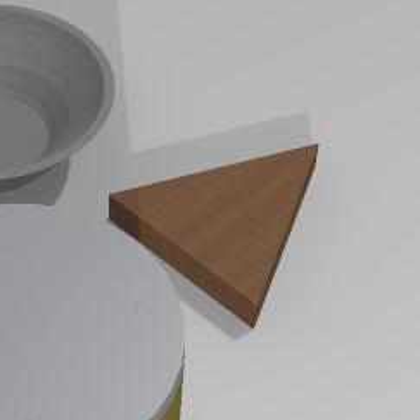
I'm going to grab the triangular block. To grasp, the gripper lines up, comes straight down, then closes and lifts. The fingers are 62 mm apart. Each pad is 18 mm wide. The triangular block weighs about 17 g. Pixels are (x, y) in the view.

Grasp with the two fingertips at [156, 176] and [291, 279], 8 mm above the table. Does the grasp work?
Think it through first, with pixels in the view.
Way in: clear.
The fingers overlap it by 4 mm from their tips.
Width at the pads: 54 mm
Once gripped, the pads press on it about 25° from head-on.
Weight: about 17 g
Center of mass: [227, 223], 4 mm horizontally from the middle of where it's gripped
The pads can hold that.
Answer: Yes.
